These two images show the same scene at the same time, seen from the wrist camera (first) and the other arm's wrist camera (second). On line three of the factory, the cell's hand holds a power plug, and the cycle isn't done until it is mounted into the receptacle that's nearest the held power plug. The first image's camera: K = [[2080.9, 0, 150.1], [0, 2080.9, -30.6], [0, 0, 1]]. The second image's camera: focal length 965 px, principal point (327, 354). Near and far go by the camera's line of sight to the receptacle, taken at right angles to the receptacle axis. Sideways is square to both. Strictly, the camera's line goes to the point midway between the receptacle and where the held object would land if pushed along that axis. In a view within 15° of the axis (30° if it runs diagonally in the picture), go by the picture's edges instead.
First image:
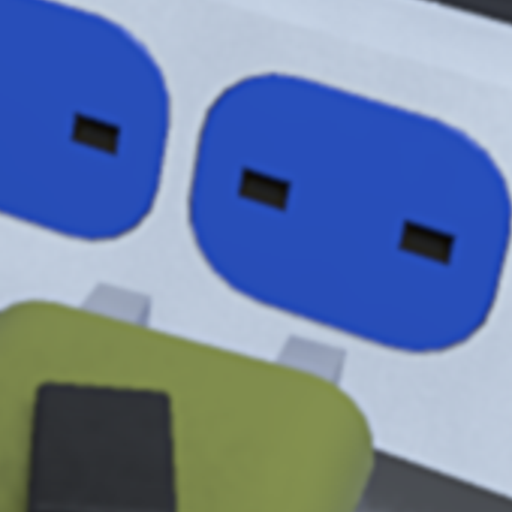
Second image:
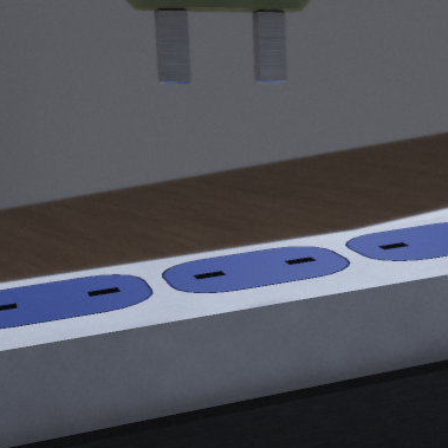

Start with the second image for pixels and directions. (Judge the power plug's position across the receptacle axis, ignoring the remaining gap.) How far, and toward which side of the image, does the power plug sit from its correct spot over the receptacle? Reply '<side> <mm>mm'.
left 2.9mm

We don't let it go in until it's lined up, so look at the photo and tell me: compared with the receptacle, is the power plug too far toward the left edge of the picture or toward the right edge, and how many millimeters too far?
Toward the left edge, 2.9 mm

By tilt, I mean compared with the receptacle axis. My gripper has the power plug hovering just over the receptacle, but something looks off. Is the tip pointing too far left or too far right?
Too far left.

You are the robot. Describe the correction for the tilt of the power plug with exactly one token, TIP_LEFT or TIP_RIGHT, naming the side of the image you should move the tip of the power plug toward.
TIP_RIGHT

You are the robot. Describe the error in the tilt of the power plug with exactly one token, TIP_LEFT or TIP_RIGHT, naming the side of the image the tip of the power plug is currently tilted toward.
TIP_LEFT

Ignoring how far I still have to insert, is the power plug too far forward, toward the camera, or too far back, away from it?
It's too far back.

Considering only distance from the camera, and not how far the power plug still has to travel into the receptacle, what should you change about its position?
Move it closer to the camera

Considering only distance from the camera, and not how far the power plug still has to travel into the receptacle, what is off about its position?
It is too far from the camera

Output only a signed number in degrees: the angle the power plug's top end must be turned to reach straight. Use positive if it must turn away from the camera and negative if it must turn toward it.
-4

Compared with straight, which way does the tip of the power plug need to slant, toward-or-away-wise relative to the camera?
Away from the camera
